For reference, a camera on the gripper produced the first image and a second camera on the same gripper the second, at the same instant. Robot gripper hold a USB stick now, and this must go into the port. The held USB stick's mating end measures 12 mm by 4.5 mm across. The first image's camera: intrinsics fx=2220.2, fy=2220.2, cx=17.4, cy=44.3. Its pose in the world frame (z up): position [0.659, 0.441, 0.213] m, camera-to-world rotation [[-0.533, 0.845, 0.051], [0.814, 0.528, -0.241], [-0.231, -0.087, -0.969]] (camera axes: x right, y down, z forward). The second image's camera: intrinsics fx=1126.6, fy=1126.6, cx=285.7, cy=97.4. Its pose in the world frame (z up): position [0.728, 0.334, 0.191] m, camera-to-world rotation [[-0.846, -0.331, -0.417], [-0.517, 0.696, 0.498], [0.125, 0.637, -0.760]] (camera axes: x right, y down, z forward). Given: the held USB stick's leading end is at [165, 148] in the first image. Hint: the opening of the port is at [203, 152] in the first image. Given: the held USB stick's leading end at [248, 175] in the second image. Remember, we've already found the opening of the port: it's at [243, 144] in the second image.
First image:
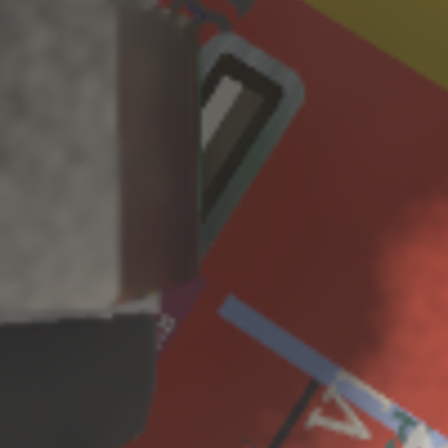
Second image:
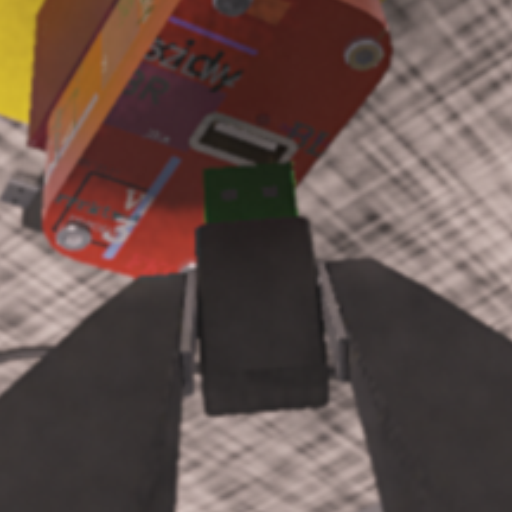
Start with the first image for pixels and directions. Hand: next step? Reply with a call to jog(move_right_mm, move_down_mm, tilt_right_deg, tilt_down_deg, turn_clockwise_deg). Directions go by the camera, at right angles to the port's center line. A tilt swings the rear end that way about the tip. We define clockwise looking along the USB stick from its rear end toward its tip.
jog(1.2, -0.1, 1, -2, 33)
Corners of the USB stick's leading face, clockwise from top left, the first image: [127, 49], [201, 48], [203, 249], [129, 249]
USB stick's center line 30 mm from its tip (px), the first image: [52, 149]
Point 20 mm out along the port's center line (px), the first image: [148, 137]
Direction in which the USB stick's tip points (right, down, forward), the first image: [0.24, 0.04, 0.97]
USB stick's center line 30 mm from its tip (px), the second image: [263, 356]
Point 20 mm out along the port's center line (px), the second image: [259, 250]
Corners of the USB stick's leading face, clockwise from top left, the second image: [202, 166], [292, 160], [293, 184], [204, 191]
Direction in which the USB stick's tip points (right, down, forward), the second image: [-0.08, -0.63, 0.77]
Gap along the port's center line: 7.5 mm
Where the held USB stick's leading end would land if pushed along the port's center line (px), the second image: [242, 138]
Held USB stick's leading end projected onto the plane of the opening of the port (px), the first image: [185, 153]
